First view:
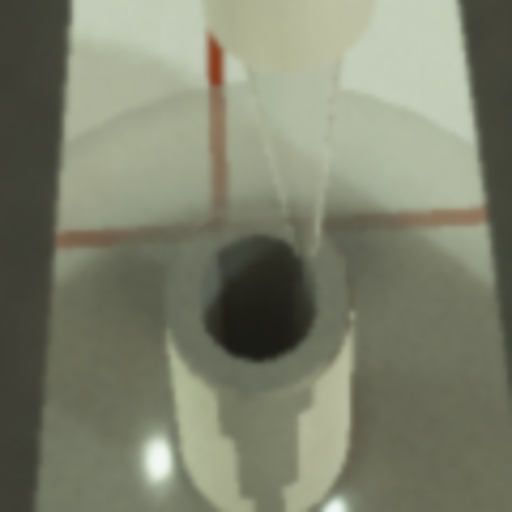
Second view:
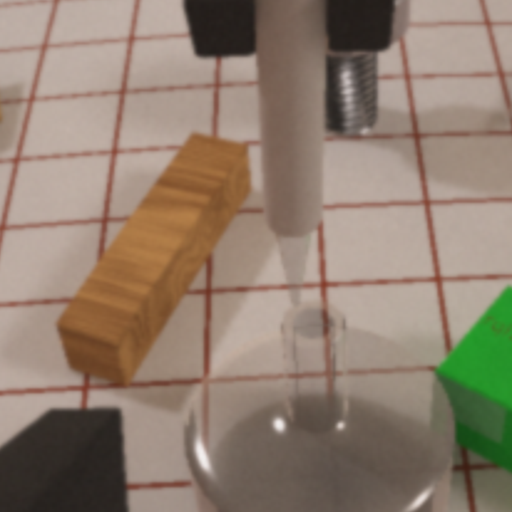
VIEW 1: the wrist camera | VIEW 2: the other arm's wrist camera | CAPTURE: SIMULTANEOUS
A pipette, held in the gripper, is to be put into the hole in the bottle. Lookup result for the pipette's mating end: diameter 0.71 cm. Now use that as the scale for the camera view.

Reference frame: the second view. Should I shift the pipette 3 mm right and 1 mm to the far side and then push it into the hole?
Not yet. Tilt the pipette's top 9° to the far side, pivoting on its bottom. Then make that move, and push it straight in.
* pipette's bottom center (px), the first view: (306, 248)
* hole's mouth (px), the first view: (258, 297)
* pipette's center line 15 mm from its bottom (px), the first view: (297, 119)
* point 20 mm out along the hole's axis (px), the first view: (253, 179)
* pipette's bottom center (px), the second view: (295, 303)
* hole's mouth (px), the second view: (313, 322)
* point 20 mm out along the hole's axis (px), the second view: (309, 251)
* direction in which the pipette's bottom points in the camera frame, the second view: [-0.08, 0.48, 0.87]
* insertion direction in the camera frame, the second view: [-0.04, 0.61, 0.79]
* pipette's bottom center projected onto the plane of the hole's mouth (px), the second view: (296, 326)
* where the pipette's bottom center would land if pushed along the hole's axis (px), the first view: (306, 284)
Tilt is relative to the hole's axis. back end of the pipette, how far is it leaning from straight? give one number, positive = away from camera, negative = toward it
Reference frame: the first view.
+9°
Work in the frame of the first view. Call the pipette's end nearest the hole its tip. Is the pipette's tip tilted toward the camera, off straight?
Yes.
